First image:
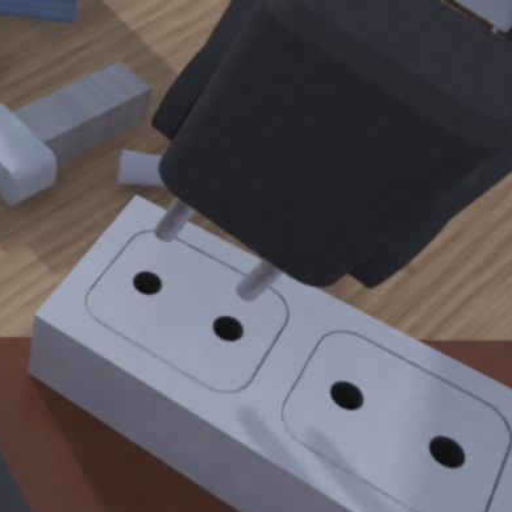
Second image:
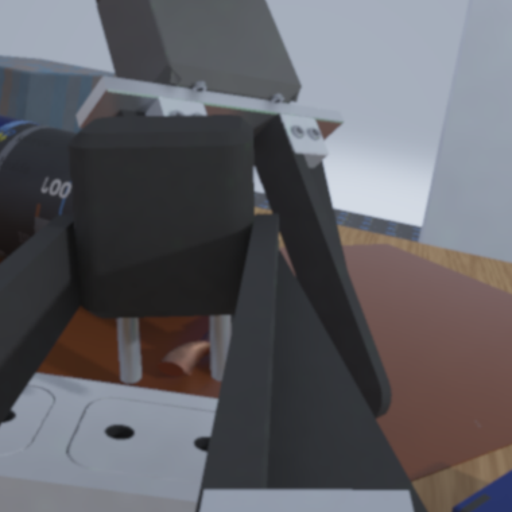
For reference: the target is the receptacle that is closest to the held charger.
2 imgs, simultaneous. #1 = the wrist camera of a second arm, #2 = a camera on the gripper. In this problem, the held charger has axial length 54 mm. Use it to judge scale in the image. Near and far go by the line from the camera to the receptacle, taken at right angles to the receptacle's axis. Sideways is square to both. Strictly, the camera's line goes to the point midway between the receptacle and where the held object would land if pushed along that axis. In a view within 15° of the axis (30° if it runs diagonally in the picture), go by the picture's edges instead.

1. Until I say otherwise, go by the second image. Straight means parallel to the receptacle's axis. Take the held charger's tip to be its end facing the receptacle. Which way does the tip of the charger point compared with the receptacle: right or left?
Right
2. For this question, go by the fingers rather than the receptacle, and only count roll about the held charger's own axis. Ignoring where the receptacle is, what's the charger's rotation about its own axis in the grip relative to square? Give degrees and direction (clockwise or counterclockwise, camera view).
3.5° counterclockwise
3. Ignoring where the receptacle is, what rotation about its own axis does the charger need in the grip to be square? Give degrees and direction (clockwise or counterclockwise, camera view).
3.5° clockwise
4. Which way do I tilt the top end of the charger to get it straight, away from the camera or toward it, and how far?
Away from the camera, 4.7 degrees
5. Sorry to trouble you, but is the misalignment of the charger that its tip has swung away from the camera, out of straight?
Yes
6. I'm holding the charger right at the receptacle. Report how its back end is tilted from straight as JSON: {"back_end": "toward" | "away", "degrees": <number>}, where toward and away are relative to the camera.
{"back_end": "toward", "degrees": 4.7}
